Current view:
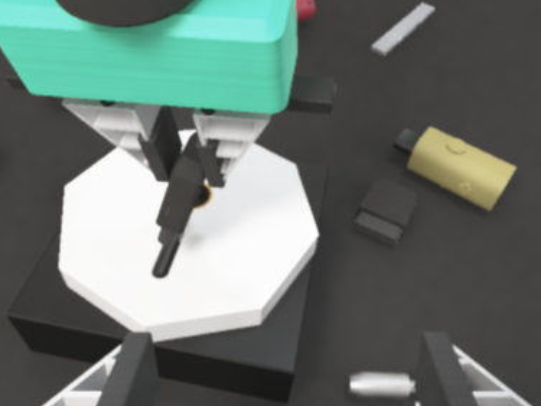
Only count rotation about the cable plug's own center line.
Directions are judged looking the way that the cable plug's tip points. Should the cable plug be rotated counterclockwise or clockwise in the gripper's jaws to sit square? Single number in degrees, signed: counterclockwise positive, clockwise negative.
-3
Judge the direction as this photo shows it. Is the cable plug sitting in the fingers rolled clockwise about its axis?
No
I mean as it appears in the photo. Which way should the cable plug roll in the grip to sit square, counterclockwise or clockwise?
Clockwise
